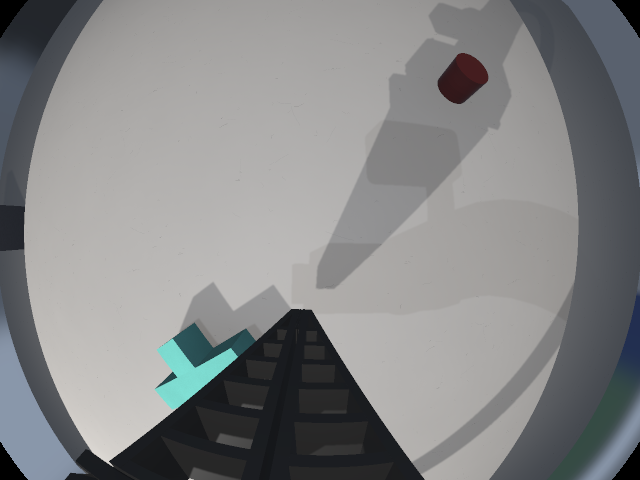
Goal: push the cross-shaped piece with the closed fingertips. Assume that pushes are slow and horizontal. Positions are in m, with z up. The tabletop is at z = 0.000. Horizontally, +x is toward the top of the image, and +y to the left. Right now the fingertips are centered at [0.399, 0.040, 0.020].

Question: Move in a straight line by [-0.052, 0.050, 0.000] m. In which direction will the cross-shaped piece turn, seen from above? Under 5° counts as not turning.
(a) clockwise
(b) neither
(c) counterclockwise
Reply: a

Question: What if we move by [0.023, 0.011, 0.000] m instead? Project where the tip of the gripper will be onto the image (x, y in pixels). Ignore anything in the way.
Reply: [281, 281]
